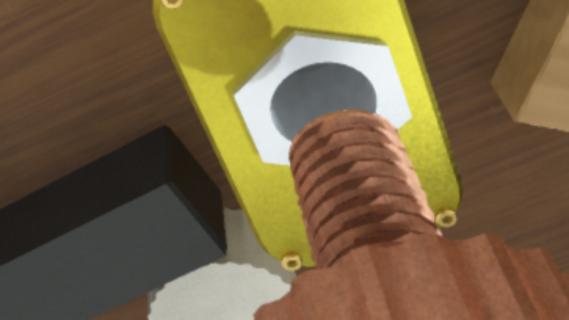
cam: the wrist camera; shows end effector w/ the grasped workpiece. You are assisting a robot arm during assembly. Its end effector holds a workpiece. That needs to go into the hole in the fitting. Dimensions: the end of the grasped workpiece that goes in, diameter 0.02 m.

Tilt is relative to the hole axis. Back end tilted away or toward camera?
away

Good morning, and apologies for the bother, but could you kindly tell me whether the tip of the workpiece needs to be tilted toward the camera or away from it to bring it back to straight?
Away

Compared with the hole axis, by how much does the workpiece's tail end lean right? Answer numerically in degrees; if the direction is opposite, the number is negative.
1

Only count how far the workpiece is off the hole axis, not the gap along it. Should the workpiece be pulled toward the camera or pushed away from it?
pushed
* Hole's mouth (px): (323, 106)
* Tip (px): (342, 147)
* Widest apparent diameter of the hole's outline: 108 px
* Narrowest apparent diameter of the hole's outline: 85 px
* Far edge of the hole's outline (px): (335, 146)
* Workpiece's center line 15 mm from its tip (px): (368, 223)
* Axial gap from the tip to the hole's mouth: 15.2 mm
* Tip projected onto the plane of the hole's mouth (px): (325, 91)
